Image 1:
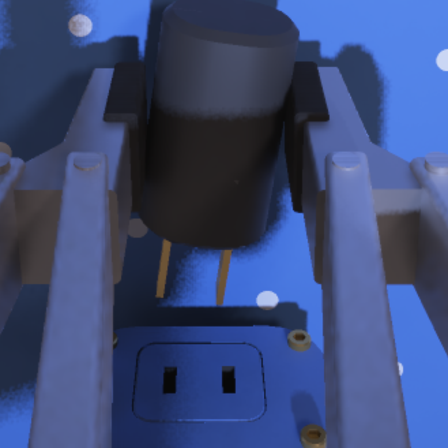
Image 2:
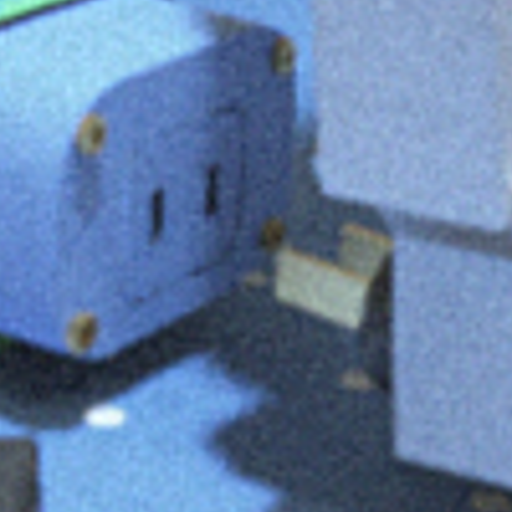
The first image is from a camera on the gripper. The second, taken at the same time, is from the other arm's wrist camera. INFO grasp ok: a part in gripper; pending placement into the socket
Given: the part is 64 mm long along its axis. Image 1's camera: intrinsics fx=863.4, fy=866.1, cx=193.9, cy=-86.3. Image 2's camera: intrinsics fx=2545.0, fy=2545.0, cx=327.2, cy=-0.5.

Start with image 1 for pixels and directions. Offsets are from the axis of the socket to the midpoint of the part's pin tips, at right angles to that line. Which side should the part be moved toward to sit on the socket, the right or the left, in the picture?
right
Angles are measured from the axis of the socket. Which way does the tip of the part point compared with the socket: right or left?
Left
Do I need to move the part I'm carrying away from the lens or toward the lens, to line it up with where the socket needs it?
I need to move it toward the lens.
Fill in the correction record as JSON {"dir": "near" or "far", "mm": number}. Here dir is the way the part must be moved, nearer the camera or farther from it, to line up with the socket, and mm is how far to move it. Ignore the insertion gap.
{"dir": "near", "mm": 3.6}
